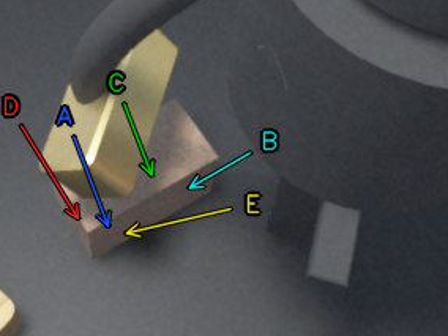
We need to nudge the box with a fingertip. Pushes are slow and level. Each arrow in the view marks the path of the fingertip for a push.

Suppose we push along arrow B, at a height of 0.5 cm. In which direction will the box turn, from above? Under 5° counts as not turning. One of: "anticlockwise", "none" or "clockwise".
clockwise
